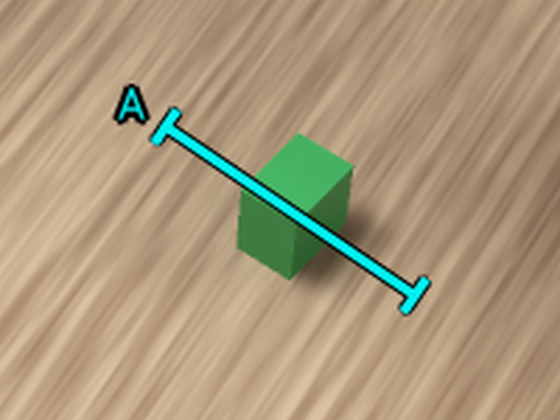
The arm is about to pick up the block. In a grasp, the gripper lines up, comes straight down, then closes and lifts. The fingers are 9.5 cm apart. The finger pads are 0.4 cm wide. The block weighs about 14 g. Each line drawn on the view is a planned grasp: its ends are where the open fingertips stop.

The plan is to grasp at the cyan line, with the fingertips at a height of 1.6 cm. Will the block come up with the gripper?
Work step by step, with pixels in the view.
Open fingertips: (165, 126) and (414, 295)
Way in: clear.
The fingers overlap it by 1.1 cm from their tips.
Width at the pads: 1.9 cm
Once gripped, the pads press on it head-on.
Weight: about 14 g
Center of mass: (294, 206), 0.4 cm horizontally from the middle of where it's gripped
The pads can hold that.
Answer: Yes
